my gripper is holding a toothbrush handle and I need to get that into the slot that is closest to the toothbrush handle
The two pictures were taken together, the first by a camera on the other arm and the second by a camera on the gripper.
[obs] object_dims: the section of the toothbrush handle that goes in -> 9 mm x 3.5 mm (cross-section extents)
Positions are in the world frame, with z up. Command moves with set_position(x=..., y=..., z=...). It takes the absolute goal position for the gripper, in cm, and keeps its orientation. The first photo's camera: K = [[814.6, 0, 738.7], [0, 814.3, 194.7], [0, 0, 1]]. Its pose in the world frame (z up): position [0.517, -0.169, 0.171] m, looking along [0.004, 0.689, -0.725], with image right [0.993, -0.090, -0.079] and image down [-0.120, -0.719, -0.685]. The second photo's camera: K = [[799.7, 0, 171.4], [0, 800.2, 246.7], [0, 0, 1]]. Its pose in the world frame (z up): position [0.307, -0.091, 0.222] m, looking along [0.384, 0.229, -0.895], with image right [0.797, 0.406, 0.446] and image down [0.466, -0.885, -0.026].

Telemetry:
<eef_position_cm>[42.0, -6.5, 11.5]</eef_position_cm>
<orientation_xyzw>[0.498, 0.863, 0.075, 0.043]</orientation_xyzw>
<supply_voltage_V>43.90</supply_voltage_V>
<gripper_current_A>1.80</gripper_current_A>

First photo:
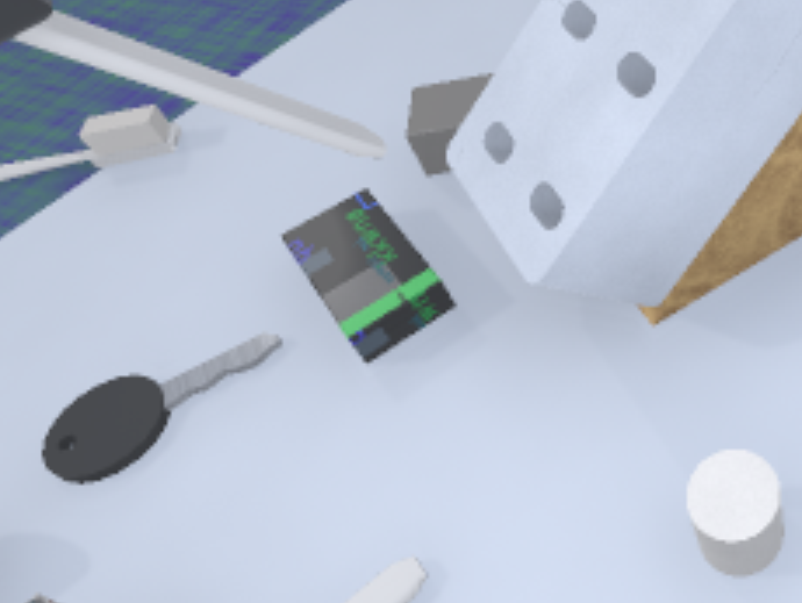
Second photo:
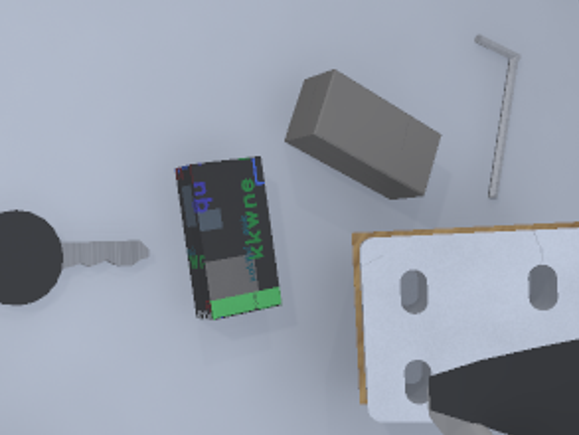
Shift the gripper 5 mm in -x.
set_position(x=41.5, y=-6.5, z=11.5)

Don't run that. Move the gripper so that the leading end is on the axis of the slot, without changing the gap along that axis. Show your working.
Now at [42.0, -6.5, 11.5]
Move by [0.1, -0.2, 0.0]
x: 42.0 + 0.1 = 42.1
y: -6.5 - 0.2 = -6.7
z: 11.5 + 0.0 = 11.5
So: set_position(x=42.1, y=-6.7, z=11.5)
